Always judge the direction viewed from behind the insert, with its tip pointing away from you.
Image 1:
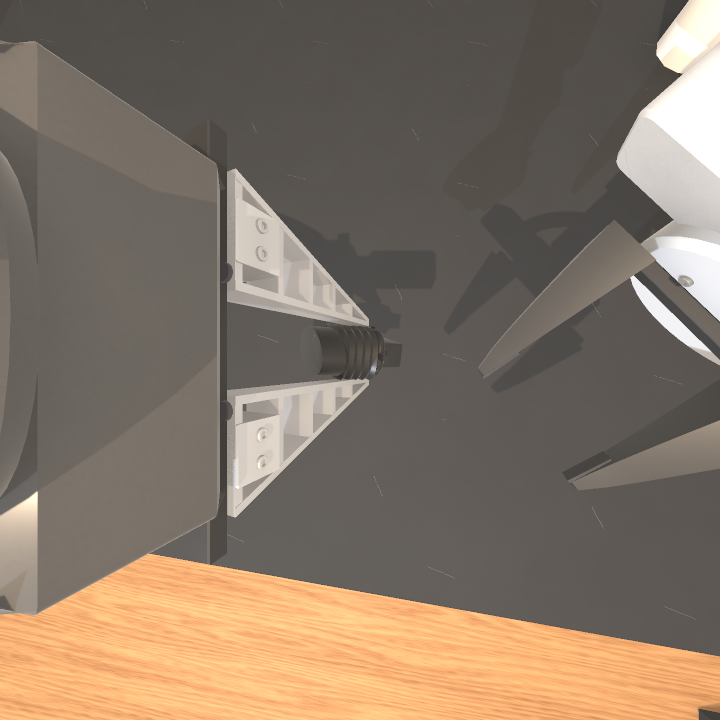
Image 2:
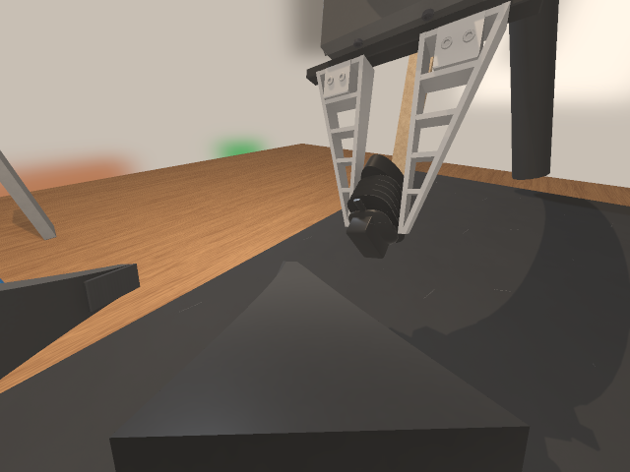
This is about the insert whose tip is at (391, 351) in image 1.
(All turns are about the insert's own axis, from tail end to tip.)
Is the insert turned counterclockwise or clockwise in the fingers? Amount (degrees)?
Clockwise, 13°

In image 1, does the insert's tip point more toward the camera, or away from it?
Away
